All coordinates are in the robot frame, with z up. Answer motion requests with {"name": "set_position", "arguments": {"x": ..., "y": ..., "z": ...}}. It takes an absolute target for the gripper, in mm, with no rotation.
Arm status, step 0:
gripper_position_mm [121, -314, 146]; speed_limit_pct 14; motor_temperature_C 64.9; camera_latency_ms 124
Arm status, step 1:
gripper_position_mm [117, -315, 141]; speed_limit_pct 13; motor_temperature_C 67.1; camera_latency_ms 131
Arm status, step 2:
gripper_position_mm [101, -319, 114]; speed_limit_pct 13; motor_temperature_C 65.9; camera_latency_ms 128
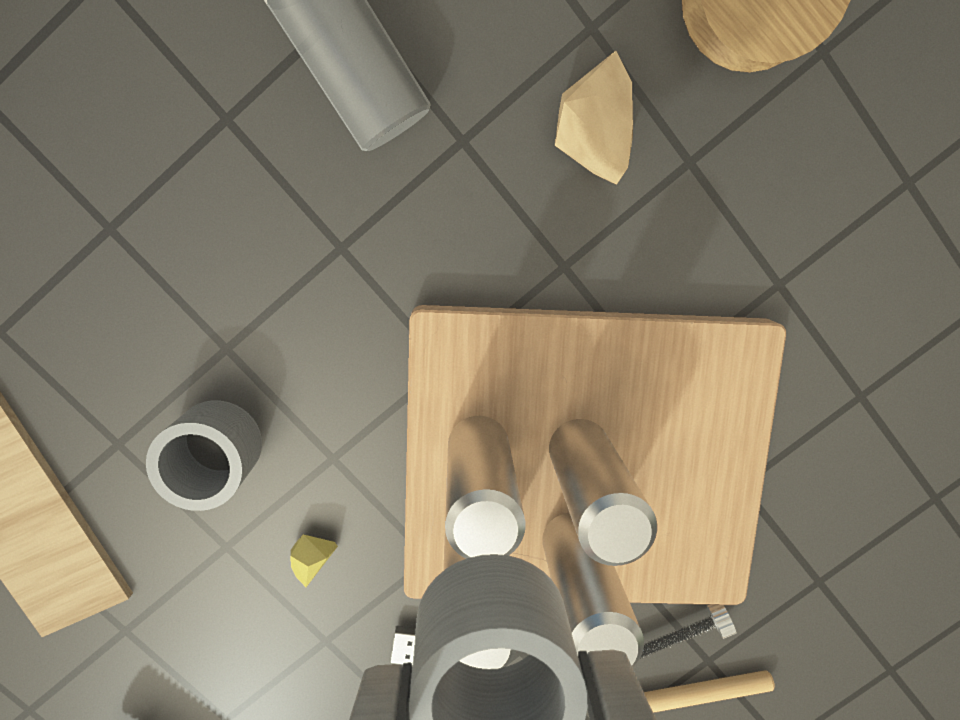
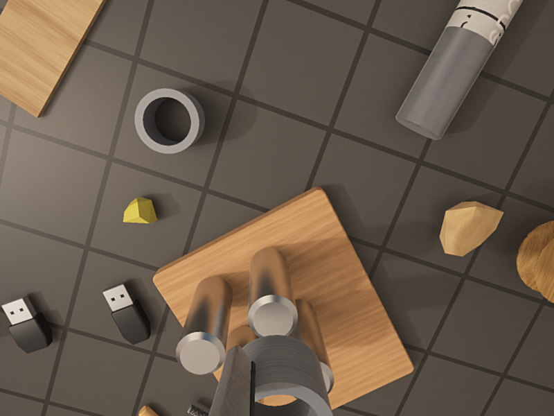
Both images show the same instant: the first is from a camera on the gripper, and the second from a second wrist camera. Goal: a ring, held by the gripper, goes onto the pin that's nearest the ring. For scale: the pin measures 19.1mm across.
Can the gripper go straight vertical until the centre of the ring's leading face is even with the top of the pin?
{"name": "set_position", "arguments": {"x": 101, "y": -319, "z": 80}}
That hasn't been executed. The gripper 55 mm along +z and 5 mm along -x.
{"name": "set_position", "arguments": {"x": 96, "y": -319, "z": 169}}
